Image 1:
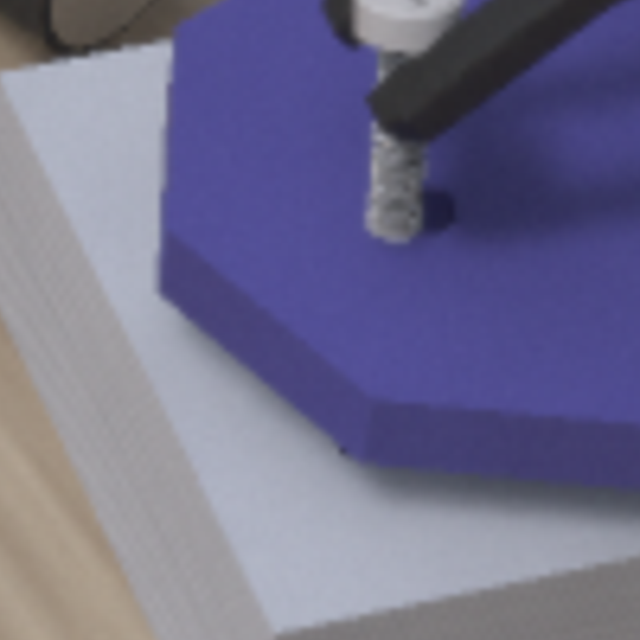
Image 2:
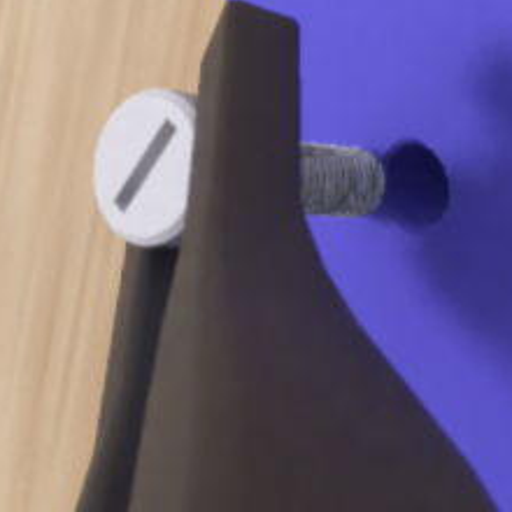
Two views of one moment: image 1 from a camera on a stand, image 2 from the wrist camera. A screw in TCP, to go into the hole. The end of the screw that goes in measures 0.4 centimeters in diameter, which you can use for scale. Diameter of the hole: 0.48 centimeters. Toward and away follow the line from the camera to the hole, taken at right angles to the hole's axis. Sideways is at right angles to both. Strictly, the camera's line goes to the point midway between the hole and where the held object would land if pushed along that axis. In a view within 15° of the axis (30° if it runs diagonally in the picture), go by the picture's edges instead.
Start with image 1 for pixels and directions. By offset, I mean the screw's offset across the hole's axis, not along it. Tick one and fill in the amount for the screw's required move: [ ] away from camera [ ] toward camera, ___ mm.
Away from camera, 3.3 mm
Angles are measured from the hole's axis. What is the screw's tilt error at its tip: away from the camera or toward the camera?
The tip is off by 14° toward the camera.
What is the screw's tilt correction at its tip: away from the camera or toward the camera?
The tip needs 14° away from the camera.
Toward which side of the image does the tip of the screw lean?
Right
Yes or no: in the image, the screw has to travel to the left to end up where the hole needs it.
No
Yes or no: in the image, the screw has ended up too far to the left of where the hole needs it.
Yes
